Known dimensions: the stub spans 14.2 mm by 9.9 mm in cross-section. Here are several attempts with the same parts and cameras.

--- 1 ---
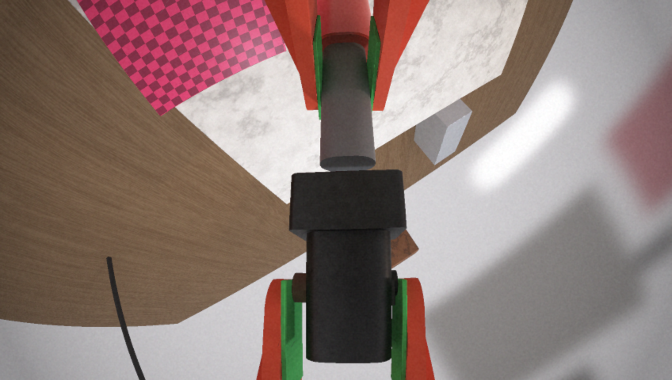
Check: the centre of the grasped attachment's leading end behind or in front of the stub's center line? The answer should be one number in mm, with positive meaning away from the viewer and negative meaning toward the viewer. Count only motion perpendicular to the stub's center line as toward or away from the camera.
0
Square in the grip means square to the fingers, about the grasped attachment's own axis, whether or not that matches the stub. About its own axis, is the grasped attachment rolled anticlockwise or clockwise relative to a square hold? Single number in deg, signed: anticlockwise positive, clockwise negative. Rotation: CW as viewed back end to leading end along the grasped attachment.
0
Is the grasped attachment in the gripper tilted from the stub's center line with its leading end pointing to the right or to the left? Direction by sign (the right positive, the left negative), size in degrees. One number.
0
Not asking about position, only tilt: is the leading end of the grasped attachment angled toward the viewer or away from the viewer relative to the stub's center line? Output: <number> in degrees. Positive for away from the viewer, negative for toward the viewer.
0
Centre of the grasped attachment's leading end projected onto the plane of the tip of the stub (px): (347, 164)

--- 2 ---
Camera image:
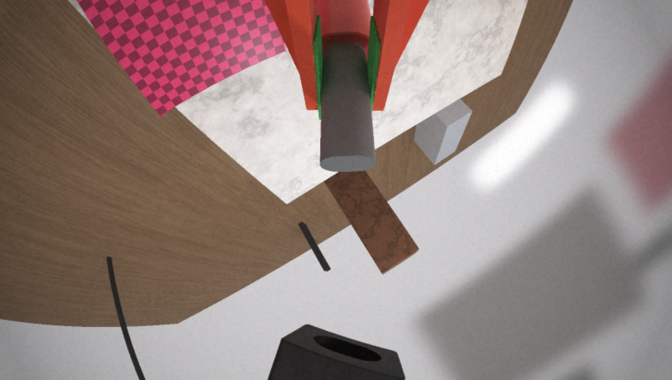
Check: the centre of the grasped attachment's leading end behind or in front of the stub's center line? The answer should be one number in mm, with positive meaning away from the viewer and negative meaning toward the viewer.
-5
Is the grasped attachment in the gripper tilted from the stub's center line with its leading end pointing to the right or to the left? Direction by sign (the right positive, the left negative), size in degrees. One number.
18
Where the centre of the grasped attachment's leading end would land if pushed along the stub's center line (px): (345, 156)

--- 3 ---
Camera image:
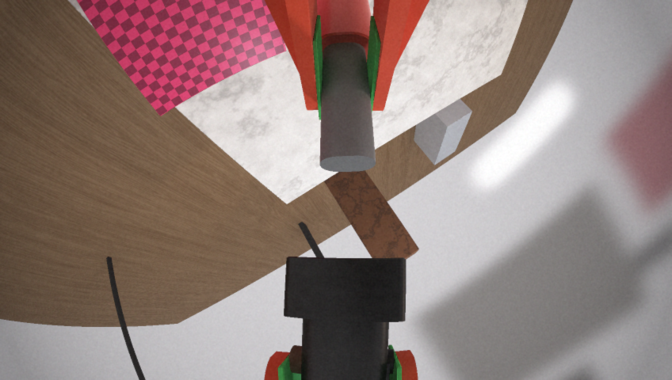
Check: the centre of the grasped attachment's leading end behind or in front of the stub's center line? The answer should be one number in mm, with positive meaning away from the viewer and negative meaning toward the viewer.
0
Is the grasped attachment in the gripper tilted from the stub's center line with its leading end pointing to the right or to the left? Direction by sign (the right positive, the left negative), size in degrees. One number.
2
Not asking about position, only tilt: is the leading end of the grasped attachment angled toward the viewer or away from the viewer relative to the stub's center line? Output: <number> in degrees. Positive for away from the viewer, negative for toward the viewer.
1
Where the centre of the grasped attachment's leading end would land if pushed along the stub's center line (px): (347, 164)

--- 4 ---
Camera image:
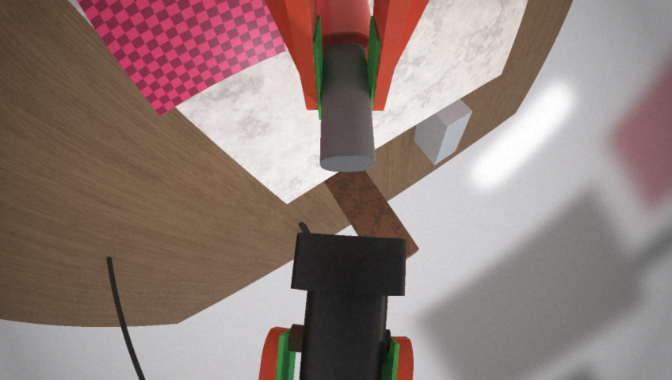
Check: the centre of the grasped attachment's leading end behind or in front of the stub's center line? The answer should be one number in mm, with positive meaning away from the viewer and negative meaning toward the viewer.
4
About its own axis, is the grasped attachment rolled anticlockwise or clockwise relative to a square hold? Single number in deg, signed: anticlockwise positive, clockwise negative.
0
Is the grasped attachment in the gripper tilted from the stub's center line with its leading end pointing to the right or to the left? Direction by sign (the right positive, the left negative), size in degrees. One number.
4
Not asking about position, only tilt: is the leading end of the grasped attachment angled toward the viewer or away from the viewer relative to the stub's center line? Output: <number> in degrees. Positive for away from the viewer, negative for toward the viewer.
5
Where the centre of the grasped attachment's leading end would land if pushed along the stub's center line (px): (349, 171)

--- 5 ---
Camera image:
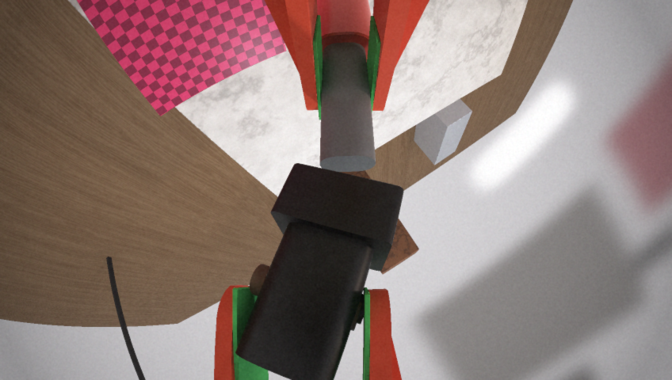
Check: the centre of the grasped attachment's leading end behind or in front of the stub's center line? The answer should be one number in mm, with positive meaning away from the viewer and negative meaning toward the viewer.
-2
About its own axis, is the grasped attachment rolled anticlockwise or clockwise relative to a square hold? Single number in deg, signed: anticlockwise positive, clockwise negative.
-2
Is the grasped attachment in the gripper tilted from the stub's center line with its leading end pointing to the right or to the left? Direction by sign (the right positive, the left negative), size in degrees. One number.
17
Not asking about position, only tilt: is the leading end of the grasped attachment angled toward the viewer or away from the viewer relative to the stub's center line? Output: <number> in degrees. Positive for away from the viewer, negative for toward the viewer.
14
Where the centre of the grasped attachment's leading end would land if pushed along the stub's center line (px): (347, 161)

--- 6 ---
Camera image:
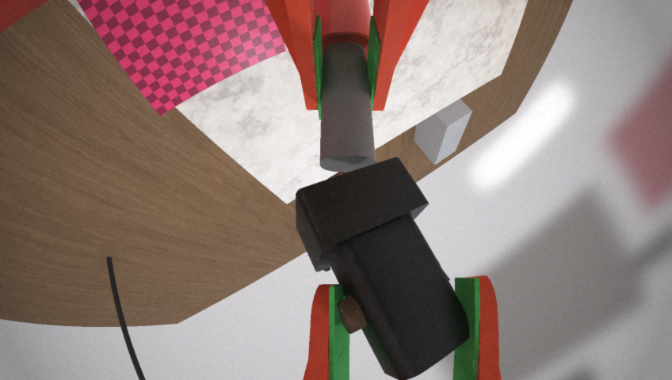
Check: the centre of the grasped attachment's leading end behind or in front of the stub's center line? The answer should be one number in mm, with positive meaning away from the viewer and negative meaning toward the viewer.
-3
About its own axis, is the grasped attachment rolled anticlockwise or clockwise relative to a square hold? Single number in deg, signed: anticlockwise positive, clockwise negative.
-23
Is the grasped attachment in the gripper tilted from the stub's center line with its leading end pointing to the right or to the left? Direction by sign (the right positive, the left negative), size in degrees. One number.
-25
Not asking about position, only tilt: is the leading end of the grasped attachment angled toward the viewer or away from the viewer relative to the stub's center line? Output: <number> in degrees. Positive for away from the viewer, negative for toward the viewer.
7
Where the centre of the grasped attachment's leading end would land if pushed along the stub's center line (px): (343, 159)

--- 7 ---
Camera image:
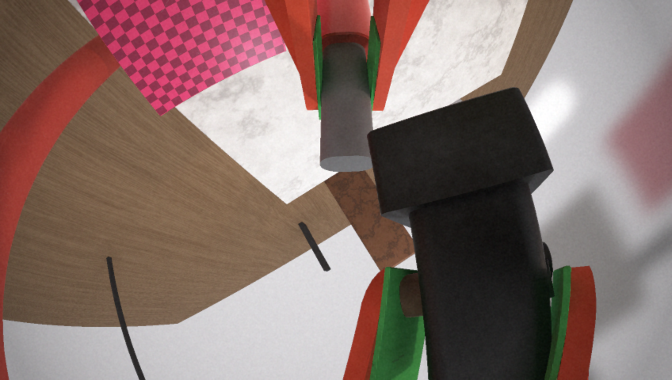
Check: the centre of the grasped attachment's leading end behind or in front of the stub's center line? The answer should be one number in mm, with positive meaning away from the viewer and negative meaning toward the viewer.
-20
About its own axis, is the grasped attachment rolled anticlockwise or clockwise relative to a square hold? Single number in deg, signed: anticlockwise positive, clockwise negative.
-14
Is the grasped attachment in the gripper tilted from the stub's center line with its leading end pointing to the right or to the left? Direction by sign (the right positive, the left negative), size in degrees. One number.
-6
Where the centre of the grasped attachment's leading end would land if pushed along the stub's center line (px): (443, 110)

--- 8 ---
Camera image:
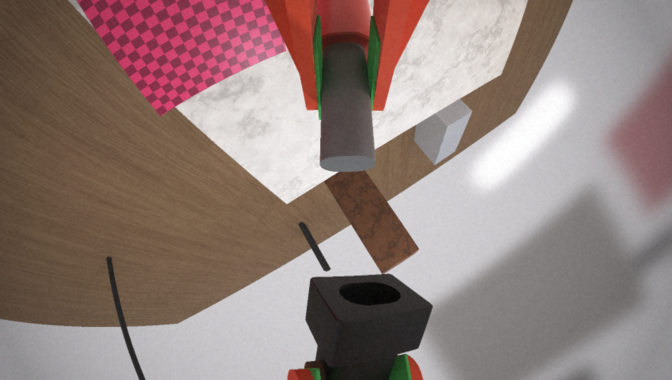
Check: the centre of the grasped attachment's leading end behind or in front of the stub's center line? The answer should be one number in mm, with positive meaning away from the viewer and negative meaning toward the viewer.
1
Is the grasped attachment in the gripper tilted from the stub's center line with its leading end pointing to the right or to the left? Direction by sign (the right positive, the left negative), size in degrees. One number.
10
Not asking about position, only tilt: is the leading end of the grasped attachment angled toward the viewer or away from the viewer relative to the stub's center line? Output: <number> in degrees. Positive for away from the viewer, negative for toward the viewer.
-23
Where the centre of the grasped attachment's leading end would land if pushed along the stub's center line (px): (366, 166)
